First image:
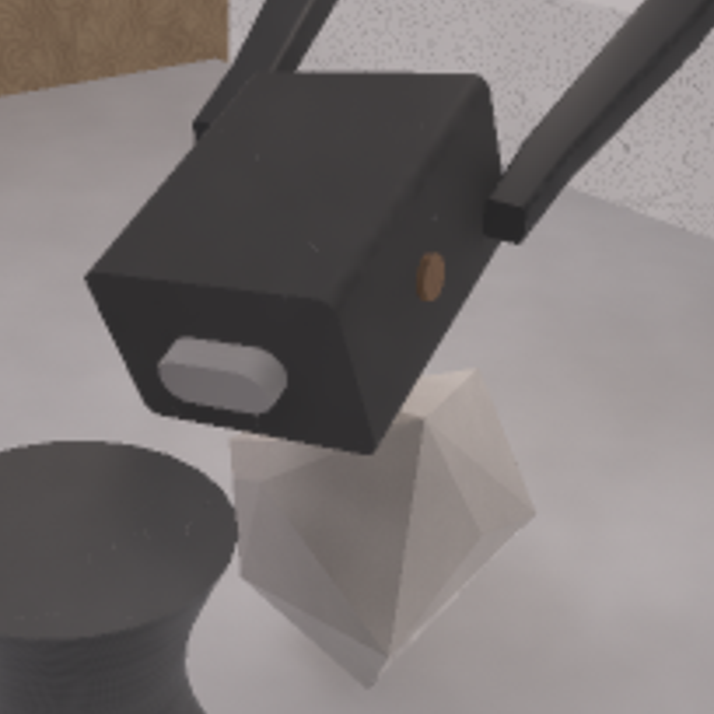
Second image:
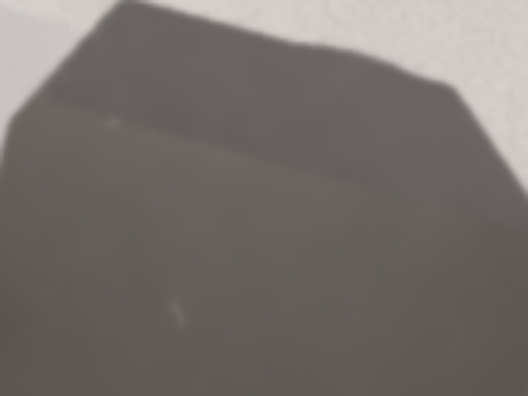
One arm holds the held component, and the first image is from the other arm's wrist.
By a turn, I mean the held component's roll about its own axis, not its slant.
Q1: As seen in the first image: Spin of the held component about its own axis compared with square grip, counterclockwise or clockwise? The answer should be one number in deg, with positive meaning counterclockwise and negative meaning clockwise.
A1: +13
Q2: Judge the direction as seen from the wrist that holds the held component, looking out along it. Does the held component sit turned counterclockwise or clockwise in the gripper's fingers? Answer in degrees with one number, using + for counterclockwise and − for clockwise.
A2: -13
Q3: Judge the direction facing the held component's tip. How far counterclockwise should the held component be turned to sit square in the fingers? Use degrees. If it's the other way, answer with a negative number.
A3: -13
